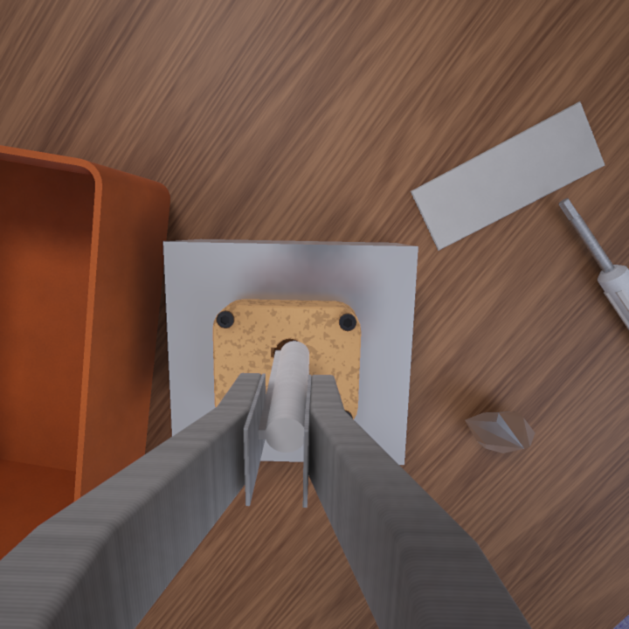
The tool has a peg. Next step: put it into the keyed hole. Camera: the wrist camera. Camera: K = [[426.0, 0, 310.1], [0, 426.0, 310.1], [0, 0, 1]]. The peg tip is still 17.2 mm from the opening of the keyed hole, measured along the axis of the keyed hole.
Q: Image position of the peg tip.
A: (294, 354)
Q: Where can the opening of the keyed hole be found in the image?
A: (289, 353)
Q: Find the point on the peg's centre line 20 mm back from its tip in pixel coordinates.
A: (291, 382)
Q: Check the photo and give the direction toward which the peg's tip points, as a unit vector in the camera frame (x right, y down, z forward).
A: [0.01, -0.33, 0.94]
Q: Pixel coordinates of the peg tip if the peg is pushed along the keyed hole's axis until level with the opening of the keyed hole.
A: (297, 342)
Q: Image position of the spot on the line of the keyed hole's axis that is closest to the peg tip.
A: (286, 367)
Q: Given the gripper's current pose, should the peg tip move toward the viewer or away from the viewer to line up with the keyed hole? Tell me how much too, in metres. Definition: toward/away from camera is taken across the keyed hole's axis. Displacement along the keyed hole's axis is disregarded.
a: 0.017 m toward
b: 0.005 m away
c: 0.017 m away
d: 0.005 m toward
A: b
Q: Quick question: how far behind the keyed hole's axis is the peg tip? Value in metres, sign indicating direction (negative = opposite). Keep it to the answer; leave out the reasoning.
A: -0.005
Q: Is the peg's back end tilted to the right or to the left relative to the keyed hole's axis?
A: Right
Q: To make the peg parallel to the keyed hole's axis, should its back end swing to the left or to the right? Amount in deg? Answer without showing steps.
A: 2.4° left
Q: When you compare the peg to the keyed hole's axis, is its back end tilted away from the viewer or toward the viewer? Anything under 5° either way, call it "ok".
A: Away
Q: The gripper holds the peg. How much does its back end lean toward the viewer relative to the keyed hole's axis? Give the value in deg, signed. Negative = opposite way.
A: -8.3
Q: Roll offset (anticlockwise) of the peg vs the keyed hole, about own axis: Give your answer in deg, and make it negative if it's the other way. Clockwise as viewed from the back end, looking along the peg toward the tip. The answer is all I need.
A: 0.0
